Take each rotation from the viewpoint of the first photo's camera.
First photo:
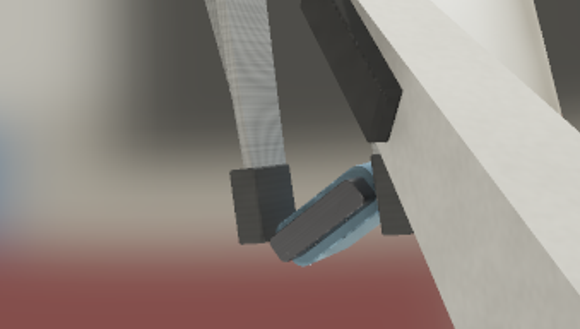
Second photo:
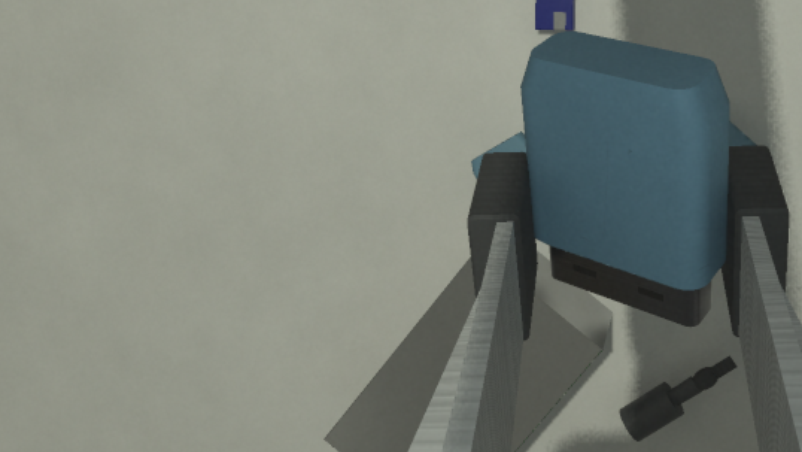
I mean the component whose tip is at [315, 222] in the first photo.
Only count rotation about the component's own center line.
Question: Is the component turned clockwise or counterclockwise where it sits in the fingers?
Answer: Counterclockwise

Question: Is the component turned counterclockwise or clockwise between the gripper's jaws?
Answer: Counterclockwise
